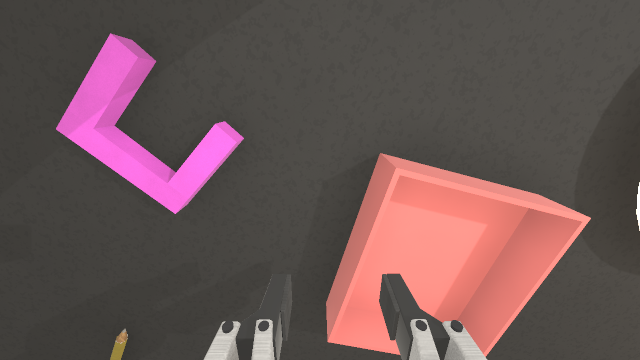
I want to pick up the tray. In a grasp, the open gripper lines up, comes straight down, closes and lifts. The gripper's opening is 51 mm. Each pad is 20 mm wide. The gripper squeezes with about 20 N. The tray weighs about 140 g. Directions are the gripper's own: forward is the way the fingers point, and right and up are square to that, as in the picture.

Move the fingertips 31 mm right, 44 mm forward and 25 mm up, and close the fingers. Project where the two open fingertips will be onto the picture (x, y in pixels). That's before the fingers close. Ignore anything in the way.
(340, 212) and (411, 212)

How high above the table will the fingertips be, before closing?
33 mm

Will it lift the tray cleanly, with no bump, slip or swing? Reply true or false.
true
